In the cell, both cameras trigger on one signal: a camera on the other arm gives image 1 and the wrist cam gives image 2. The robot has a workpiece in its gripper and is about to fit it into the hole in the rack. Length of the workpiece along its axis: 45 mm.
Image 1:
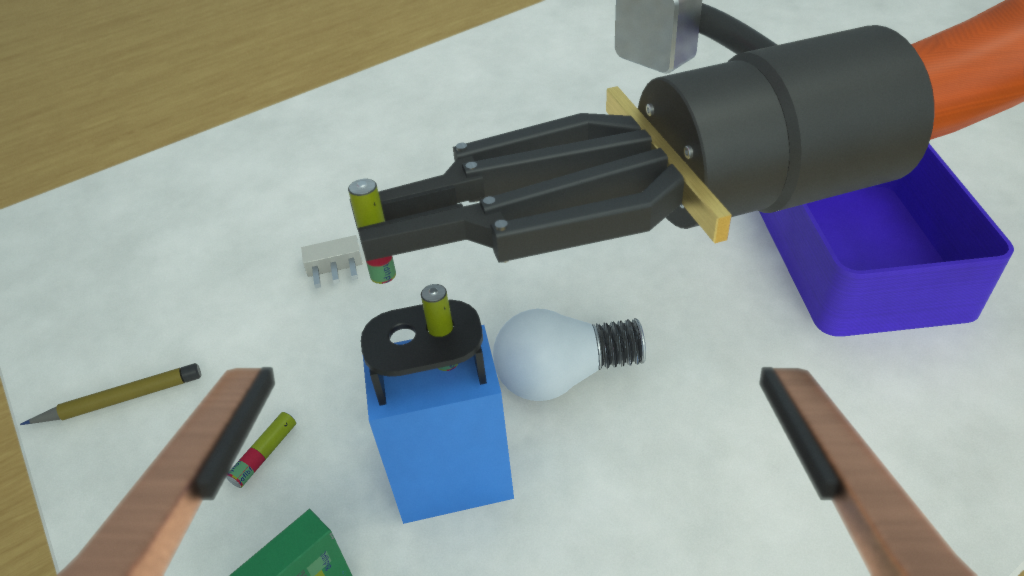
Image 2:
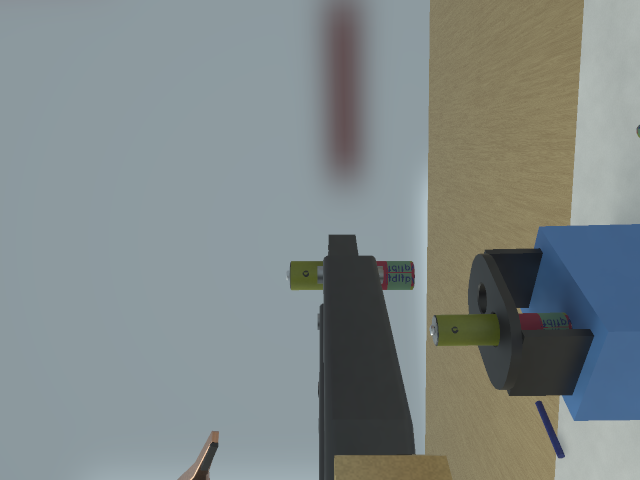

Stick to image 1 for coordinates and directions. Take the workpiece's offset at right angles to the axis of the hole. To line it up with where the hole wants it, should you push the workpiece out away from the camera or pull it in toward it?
Pull in

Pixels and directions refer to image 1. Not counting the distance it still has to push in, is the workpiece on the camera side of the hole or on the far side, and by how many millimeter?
On the far side, 10 mm.

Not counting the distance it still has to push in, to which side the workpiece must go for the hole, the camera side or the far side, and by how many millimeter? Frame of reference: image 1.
To the camera side, 10 mm.

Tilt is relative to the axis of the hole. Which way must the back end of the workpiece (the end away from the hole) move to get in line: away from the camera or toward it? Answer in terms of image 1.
Toward it

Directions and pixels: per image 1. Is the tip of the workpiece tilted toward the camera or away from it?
toward

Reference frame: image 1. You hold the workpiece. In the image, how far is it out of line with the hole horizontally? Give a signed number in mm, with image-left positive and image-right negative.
+2 mm
